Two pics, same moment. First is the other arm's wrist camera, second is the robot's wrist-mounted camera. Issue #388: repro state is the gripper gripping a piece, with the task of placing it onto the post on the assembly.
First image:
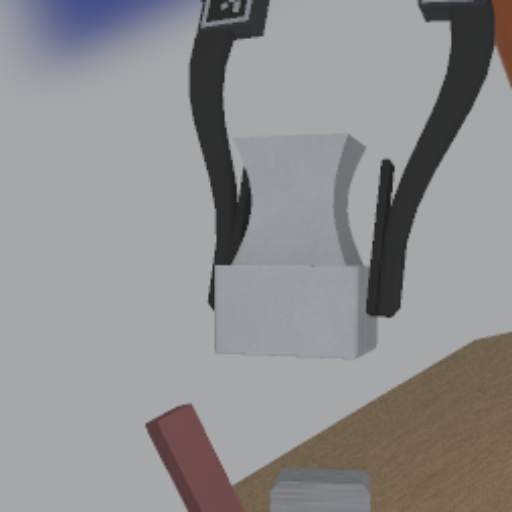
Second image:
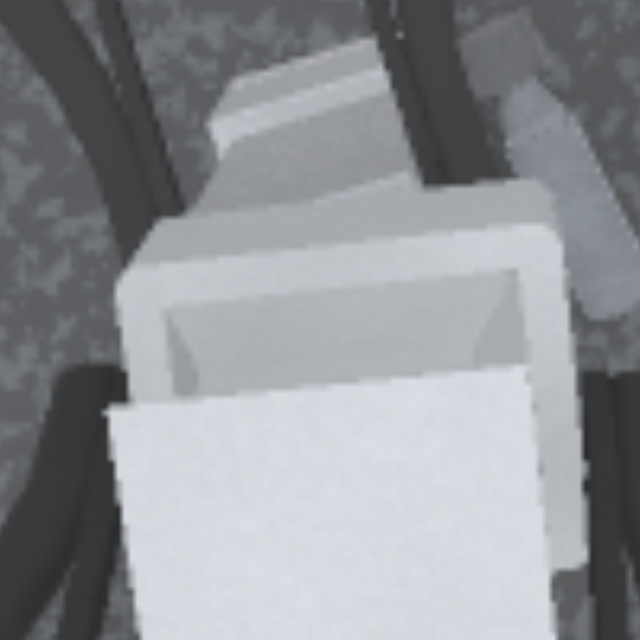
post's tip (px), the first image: [322, 475]
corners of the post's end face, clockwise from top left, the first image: [285, 467], [362, 470], [362, 484], [279, 481]
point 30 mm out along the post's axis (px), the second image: [298, 374]
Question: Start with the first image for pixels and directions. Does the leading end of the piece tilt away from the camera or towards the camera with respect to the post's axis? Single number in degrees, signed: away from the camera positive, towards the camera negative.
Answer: 1
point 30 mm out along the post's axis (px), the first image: [324, 355]
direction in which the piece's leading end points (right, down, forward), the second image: [0.05, -0.21, 0.98]
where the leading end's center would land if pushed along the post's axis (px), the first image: [297, 475]
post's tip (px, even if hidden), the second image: [318, 295]
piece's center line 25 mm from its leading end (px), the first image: [300, 246]
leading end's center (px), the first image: [298, 349]
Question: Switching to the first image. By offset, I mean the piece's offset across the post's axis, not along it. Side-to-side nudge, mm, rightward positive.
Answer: 6 mm
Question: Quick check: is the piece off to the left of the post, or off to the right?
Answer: It's off to the left.
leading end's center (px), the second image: [366, 356]
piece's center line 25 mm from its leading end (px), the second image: [353, 436]
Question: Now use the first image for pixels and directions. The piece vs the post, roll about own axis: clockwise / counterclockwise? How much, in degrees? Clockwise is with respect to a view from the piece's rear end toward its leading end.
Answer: 11° clockwise
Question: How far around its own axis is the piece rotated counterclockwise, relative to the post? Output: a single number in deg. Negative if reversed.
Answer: -11
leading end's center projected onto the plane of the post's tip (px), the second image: [379, 276]
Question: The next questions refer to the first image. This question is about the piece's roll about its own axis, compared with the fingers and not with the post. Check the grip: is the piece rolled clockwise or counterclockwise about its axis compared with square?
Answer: counterclockwise
